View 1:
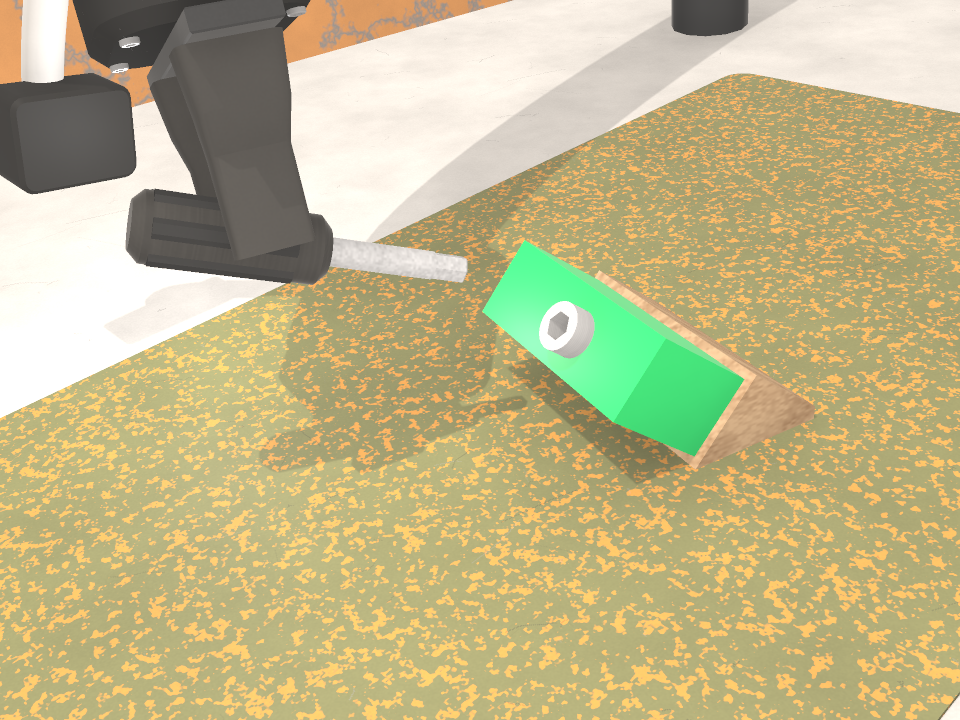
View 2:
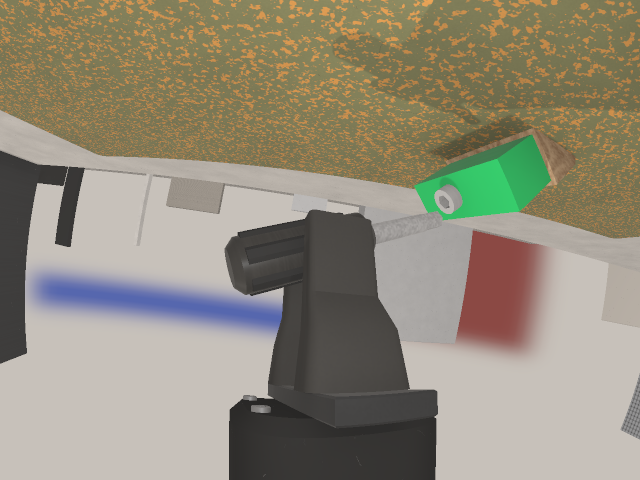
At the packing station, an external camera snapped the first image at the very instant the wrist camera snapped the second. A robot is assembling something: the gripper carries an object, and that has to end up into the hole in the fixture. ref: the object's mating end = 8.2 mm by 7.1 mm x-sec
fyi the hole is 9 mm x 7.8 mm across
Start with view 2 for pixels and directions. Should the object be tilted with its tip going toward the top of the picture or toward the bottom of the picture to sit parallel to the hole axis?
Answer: Up
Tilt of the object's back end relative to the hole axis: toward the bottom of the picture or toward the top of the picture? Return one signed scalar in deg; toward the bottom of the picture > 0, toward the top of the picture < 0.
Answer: -15
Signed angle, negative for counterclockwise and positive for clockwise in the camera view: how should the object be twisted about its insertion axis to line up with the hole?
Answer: 8°
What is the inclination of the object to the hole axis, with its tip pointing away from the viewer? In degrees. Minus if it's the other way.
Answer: 15
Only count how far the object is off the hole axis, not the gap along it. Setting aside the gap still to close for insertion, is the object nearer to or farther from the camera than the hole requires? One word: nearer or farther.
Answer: nearer
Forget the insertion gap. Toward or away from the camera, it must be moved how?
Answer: Away from the camera
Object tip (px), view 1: [463, 269]
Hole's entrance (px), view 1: [558, 325]
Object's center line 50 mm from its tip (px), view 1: [296, 247]
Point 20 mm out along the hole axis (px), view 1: [509, 302]
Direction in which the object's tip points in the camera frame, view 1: [0.92, 0.10, 0.38]
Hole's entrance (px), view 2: [444, 202]
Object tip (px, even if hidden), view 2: [437, 219]
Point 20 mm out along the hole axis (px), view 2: [419, 219]
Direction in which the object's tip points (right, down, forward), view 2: [0.88, -0.21, 0.42]
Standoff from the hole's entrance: 24 mm
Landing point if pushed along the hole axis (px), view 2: [468, 196]
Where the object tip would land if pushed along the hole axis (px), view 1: [520, 297]
